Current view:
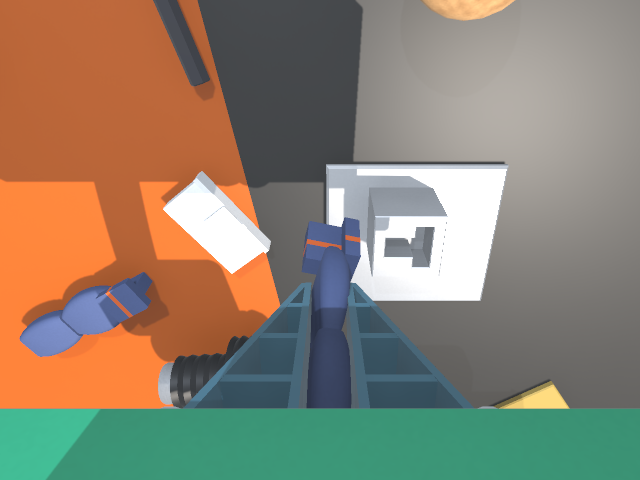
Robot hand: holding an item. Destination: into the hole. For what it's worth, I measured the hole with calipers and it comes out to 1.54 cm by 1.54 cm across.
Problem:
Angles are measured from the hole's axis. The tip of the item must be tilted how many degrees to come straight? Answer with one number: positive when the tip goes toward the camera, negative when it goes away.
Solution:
-13°

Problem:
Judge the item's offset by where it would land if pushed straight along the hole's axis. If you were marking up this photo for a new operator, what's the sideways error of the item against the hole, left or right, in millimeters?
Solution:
Left, 23 mm

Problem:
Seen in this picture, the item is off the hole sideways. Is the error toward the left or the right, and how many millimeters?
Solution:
Toward the left, 23 mm

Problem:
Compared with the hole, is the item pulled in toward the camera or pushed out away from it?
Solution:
Pulled in

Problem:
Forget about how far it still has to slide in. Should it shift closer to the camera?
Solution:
No

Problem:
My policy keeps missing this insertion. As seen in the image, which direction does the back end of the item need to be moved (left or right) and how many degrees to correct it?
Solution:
Right, 4 degrees

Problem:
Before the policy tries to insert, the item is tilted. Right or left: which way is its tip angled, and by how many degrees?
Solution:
Right, 4 degrees

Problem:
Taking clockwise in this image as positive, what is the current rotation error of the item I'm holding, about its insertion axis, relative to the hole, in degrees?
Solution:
+14°

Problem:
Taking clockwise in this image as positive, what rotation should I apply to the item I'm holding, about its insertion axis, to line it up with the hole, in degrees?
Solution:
-14°
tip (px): (330, 231)
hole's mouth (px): (408, 248)
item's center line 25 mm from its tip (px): (327, 297)
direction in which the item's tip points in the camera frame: [0.03, -0.67, 0.74]
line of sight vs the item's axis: 42 degrees
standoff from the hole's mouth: 13 mm
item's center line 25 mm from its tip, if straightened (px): (330, 280)
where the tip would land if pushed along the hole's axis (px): (330, 212)
